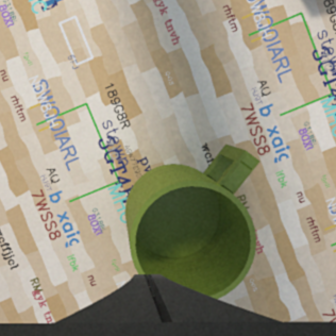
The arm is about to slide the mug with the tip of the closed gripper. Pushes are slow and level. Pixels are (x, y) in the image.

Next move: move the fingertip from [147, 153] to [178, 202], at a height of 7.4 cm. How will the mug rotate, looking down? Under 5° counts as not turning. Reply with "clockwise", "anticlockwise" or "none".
none
